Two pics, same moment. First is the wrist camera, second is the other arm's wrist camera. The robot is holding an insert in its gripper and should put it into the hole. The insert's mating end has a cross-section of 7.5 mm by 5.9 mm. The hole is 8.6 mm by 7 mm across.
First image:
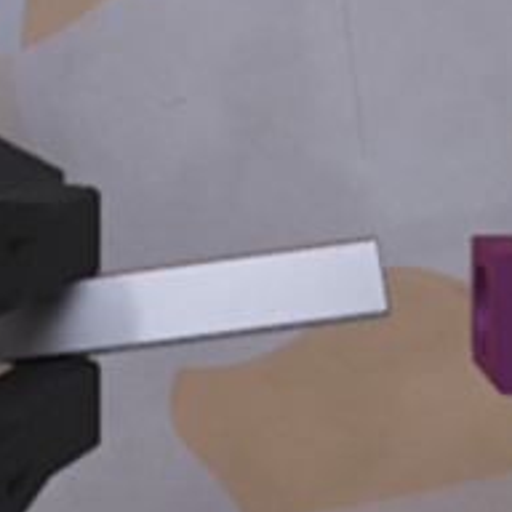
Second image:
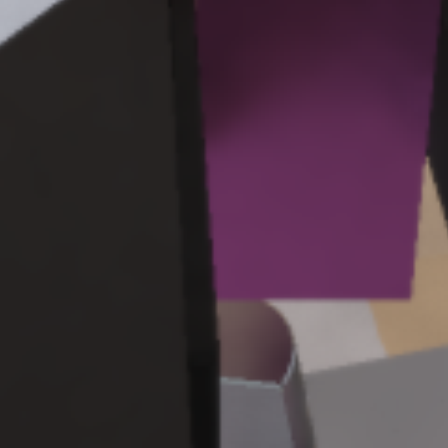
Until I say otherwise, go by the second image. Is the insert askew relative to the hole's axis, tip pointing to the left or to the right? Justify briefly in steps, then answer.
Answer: Tip at (236, 348)
10 mm back along its center line: (257, 434)
If it were straight, that would be at (234, 446)
The difference has a component of 22.1 px to the right
At about 15.03 px/mm, that's 22.1 / 15.03 = 1.5 mm
Its tail end leans asin(1.5 / 10) = 9° that way, so its tip points to the left
Final answer: left
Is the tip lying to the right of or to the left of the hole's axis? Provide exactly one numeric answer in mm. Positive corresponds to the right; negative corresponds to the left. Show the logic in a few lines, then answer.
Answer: Tip at (236, 348), hole at (291, 213)
Gap along the axis ≈ 9.6 mm
Pushed straight in, it lands at (239, 245)
Its miss has a component of 51.8 px to the left
Scale that way ≈ 16.36 px/mm
Offset = 51.8 / 16.36 = 3.2 mm
Final answer: -3.2
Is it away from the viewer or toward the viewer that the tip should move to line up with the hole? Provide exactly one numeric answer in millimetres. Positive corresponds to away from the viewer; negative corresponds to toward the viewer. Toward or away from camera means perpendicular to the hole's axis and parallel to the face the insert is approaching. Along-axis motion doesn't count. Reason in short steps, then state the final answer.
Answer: The second image: tip at (236, 348), hole at (291, 213)
The first image: tip at (383, 276), hole at (482, 310)
Let g be the gap along the axis, d the offset away from the second image's camera, and s the offset to the right in the second image
s ≈ -3.2 mm
In the second image it looks 8.2 mm out along the axis: 0.64 g - 0.77 d - 0.02 s = 8.2
In the first image it looks 8.9 mm out along the axis: 0.98 g + 0.19 d + 0.01 s = 8.9
Solving: g = 9.6 mm, d = -2.6 mm
Final answer: 2.6
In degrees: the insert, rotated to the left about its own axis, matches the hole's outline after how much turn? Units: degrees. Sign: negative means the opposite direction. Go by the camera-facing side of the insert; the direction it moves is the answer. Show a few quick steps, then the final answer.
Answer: Across its tip, its midline runs from (179, 342) to (295, 354)
Matched to the hole, that would run from (179, 354) to (295, 342)
So it's rolled about 12° to the left
Final answer: -12
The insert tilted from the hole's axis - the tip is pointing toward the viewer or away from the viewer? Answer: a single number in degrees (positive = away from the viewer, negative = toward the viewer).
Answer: -5
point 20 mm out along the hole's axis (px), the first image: (270, 307)
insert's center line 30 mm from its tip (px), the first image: (69, 317)
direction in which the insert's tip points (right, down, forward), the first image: [0.98, -0.16, -0.10]
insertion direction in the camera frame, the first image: [1.00, 0.01, -0.04]
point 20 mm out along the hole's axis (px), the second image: (282, 416)
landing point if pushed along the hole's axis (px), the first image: (487, 277)
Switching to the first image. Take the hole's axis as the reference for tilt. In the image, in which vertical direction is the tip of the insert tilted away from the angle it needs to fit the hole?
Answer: Up
